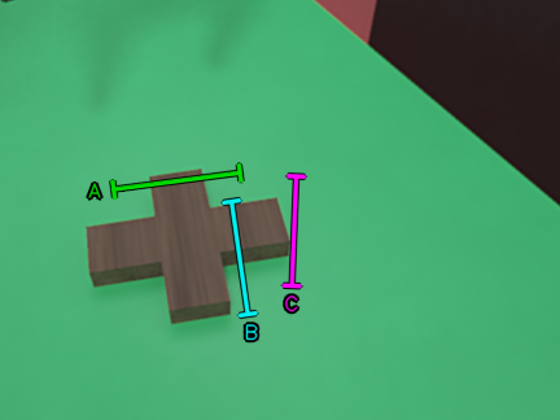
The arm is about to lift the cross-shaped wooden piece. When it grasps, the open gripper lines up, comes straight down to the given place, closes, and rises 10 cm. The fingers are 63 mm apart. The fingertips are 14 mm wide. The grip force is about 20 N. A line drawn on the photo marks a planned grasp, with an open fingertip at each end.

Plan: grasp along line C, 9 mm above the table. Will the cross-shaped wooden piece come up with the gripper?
No
